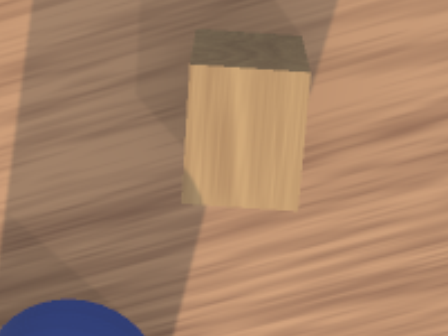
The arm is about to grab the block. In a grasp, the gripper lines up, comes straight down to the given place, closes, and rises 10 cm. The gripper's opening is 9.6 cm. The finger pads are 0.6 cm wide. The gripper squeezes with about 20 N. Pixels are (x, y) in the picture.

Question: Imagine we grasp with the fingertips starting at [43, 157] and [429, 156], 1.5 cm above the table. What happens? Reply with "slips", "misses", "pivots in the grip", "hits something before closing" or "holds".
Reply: holds
